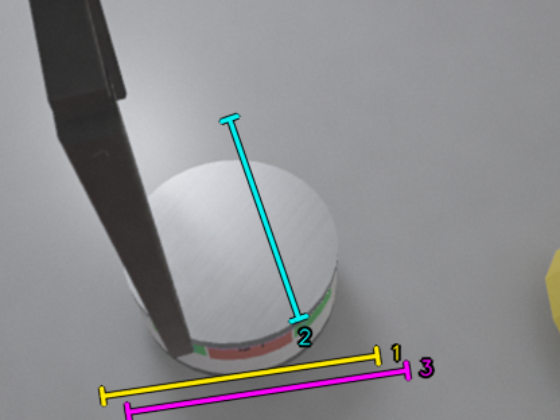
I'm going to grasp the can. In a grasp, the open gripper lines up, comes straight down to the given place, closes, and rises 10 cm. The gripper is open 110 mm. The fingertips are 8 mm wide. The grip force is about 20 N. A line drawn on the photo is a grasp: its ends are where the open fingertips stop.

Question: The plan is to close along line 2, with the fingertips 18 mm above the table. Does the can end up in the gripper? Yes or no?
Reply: No
